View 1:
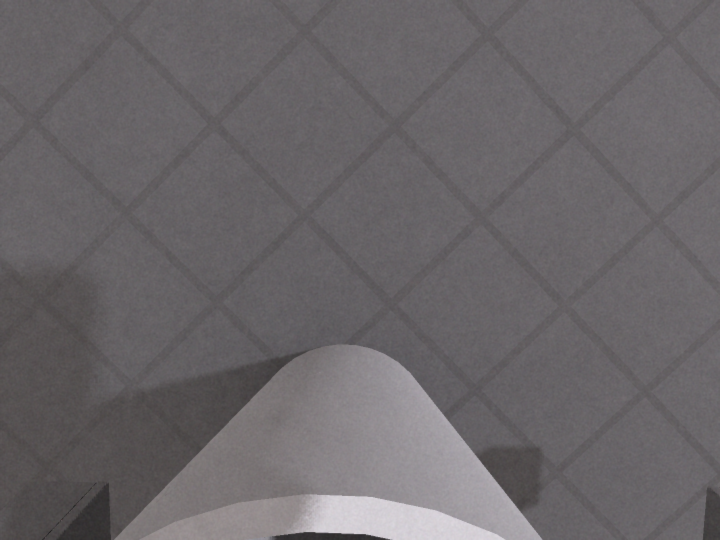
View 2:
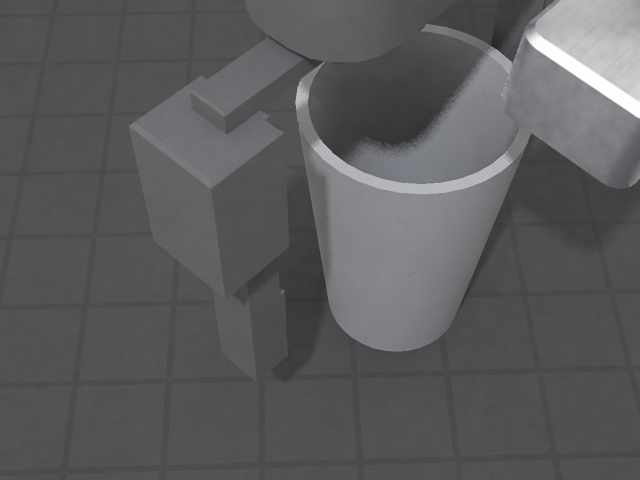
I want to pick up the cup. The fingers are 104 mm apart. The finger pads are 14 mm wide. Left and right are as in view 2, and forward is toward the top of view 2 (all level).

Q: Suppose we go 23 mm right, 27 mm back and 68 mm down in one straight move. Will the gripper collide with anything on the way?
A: Yes
